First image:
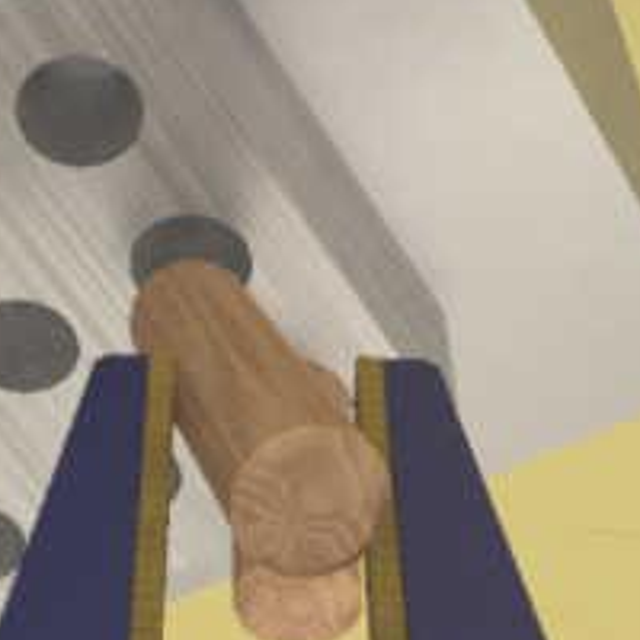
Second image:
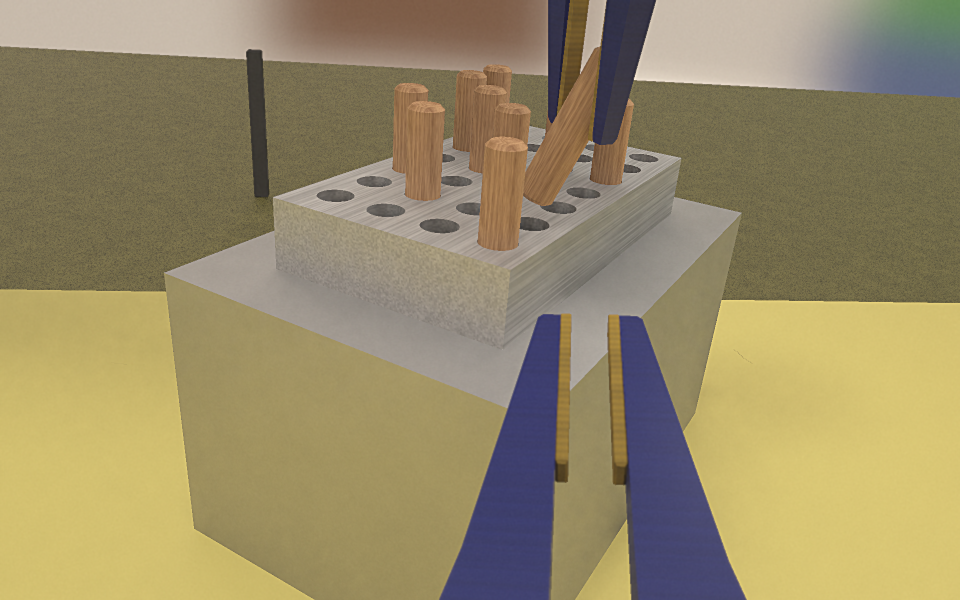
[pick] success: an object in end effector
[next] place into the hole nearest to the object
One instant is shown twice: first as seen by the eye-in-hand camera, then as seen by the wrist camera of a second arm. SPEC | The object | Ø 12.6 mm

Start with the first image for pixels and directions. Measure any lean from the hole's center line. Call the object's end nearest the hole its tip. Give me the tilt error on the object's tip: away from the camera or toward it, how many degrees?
Away from the camera, 20°

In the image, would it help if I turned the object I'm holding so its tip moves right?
Yes

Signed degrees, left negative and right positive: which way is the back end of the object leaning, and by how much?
+12°
